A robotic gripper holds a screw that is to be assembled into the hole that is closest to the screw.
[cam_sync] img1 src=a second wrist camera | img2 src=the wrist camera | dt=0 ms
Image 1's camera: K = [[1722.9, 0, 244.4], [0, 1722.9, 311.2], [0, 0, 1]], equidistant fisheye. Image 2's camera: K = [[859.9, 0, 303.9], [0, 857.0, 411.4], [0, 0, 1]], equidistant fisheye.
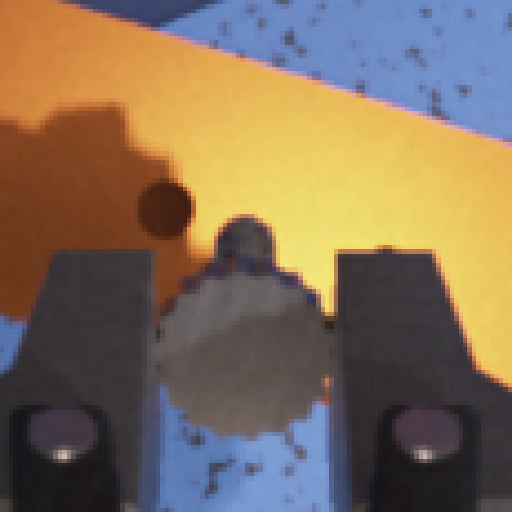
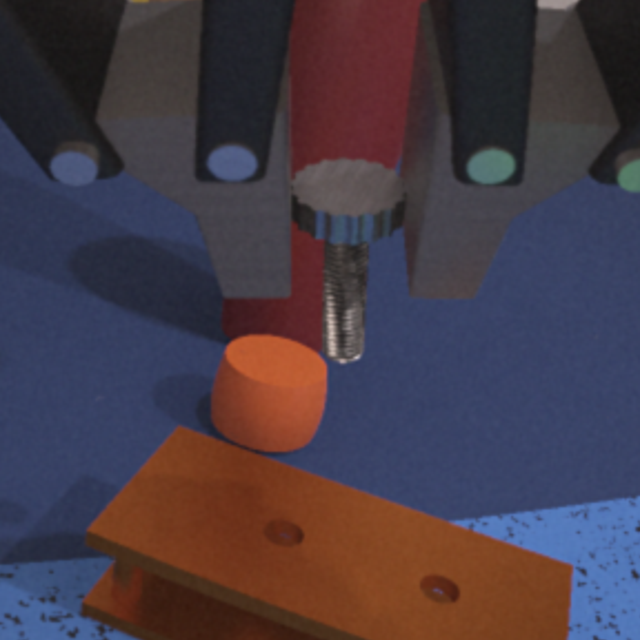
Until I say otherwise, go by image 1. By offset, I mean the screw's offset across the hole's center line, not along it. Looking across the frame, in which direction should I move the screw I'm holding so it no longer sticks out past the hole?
To the left.
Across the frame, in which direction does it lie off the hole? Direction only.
right
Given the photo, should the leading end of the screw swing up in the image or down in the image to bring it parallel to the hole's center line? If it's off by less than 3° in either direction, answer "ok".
Down
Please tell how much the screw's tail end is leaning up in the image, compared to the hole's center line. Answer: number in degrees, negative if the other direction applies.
-13
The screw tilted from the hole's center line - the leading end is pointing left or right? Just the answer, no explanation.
Right
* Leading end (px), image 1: [245, 242]
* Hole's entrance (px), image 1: [166, 209]
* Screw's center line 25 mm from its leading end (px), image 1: [245, 349]
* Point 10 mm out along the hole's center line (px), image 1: [182, 217]
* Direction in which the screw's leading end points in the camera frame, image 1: [0.00, -0.38, 0.93]
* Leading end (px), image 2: [342, 349]
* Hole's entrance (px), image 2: [283, 532]
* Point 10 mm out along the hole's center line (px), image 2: [296, 484]
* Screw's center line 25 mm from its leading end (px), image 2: [348, 197]
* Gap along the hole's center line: 35 mm
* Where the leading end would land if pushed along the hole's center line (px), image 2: [293, 534]
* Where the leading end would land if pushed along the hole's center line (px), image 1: [180, 209]
